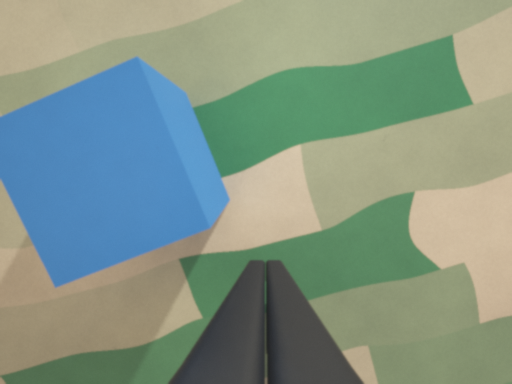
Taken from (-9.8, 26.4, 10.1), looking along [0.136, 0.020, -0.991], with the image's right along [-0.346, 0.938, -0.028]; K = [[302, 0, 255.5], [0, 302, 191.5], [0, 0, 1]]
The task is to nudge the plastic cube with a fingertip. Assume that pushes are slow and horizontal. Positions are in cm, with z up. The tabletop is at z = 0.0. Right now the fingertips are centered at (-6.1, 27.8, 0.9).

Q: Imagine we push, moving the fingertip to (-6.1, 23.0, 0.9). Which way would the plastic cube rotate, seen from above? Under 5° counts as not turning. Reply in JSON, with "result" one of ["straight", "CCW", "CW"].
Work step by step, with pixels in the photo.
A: The push goes from (265, 275) to (125, 224).
In the photo, it goes mostly left.
The center of mass is at (132, 172). Projected to the push's height, it's at (146, 170).
The push's line passes below the center of mass.
Pushing left, below the center of mass, turns it clockwise.
Answer: {"result": "CW"}

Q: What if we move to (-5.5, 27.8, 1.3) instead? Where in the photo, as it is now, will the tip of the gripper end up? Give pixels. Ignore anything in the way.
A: (257, 300)

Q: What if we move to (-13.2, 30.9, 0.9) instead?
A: (452, 95)
